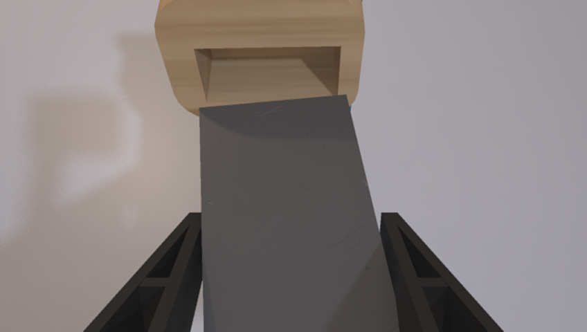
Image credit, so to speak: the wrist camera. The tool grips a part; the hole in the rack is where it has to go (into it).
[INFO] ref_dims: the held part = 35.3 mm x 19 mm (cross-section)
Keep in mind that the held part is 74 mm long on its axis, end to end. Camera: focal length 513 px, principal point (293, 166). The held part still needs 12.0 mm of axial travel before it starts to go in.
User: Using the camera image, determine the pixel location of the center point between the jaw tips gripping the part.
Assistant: (293, 232)

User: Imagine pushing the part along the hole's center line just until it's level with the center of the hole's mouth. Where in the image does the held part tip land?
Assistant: (275, 90)

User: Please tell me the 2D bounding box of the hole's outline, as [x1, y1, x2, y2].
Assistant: [193, 46, 341, 102]

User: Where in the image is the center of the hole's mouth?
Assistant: (269, 76)

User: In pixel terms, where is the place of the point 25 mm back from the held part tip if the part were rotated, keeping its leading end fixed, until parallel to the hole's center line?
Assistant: (272, 210)

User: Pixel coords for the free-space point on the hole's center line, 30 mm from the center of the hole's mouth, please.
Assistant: (266, 172)

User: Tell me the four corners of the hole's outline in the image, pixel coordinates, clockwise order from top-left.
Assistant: (193, 48), (341, 46), (337, 100), (206, 102)

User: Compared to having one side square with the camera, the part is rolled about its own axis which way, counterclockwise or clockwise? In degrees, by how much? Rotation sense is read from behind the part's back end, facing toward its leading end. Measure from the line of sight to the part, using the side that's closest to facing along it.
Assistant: 2.8 degrees clockwise

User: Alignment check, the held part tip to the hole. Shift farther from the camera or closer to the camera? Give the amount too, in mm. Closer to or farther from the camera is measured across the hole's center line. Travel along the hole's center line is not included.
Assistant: 5.2 mm closer

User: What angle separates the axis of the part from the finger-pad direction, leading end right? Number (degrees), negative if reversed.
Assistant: -6.8

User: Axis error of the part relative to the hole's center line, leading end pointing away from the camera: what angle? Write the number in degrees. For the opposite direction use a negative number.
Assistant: 0.6

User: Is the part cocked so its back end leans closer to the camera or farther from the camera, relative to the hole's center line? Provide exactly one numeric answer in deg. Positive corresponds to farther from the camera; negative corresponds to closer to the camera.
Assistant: -0.6

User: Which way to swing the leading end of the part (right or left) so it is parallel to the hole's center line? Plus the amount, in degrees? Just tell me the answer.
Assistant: 6.8 degrees right

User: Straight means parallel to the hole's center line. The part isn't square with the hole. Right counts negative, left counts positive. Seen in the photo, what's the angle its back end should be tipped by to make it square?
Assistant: 6.8°
